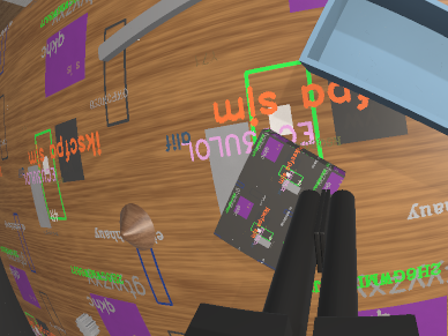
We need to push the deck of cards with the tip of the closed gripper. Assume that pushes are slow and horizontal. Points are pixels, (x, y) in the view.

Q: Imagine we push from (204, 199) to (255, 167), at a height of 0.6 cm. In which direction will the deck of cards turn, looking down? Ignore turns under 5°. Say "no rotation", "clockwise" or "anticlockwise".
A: clockwise
